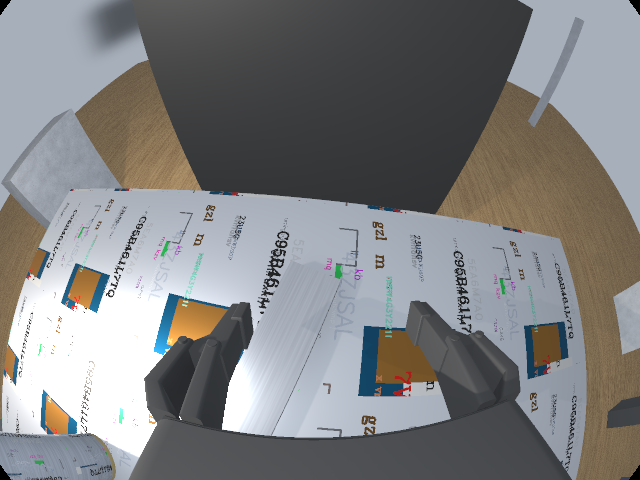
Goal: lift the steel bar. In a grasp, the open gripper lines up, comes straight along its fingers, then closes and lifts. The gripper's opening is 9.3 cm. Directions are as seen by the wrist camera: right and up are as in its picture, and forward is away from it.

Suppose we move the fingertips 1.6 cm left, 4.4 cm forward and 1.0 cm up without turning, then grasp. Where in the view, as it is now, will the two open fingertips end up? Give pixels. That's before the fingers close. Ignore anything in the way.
(247, 286) and (369, 287)

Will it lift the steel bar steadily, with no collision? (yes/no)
no
